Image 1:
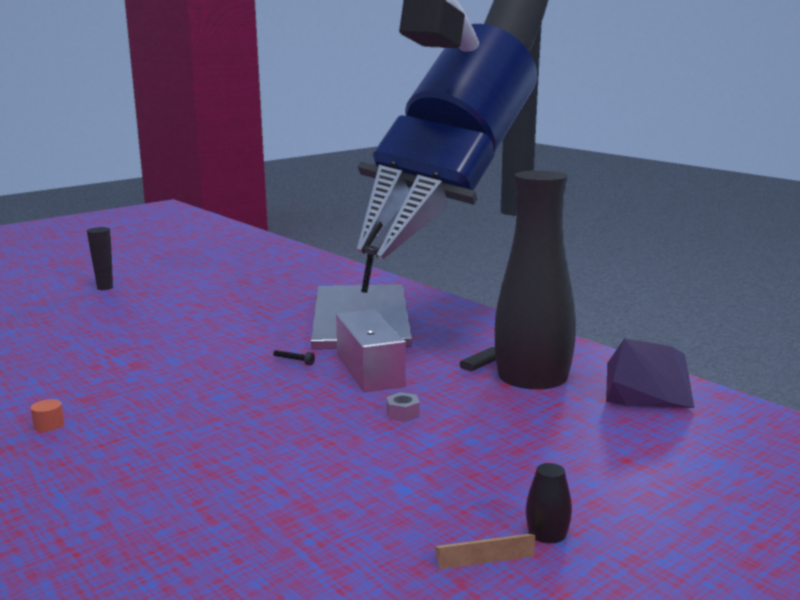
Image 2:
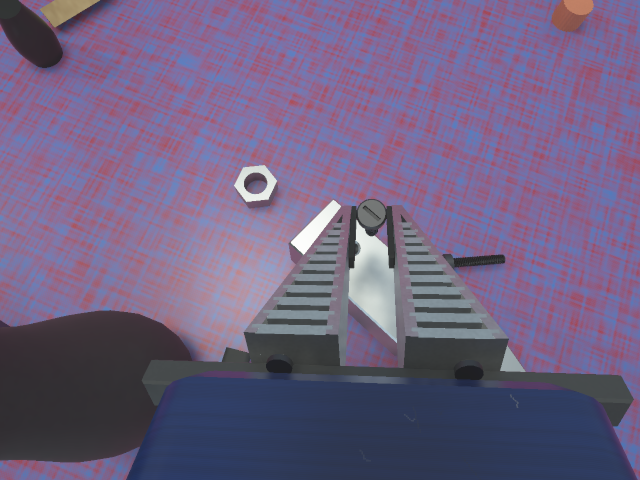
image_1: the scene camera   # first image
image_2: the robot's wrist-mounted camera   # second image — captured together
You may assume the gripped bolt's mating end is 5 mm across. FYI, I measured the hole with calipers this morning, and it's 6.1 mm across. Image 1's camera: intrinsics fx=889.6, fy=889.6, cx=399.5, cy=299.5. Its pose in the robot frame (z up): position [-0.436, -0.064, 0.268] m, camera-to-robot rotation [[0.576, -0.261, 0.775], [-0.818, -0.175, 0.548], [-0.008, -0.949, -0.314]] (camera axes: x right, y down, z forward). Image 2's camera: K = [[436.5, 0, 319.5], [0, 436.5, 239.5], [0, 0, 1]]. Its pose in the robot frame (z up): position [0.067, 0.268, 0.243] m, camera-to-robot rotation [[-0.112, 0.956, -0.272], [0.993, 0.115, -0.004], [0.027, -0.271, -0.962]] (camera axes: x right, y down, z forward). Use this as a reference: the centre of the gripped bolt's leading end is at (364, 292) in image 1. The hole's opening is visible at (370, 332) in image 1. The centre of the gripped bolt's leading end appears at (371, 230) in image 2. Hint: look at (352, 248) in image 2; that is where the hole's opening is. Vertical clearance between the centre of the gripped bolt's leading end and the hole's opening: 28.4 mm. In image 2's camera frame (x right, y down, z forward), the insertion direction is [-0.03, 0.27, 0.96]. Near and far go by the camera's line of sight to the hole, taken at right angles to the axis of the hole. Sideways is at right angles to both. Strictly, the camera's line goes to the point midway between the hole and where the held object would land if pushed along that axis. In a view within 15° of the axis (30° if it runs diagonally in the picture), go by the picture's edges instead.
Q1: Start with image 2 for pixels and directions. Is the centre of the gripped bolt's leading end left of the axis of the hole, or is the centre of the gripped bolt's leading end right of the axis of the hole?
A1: Right
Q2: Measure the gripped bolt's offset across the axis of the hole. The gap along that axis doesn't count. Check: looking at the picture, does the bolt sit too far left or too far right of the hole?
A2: Too far right
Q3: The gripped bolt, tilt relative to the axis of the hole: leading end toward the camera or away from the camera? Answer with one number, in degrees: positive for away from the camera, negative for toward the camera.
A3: 10
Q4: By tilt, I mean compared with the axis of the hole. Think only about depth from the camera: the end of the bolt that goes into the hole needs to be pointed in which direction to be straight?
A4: Toward the camera
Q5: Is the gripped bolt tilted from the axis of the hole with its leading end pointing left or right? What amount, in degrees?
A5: 4° right
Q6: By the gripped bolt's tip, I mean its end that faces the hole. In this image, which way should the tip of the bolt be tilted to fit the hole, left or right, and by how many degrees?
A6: Left, 4 degrees
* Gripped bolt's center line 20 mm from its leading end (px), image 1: (369, 263)
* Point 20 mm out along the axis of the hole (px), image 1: (370, 305)
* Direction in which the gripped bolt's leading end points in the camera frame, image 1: [-0.18, 0.95, 0.27]
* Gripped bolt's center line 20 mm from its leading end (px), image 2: (371, 220)
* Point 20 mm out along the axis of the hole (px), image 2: (356, 235)
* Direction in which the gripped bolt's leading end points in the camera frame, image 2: [0.12, 0.14, 0.98]
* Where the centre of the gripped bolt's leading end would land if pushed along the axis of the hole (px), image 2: (362, 248)
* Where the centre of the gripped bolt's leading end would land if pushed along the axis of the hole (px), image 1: (365, 331)
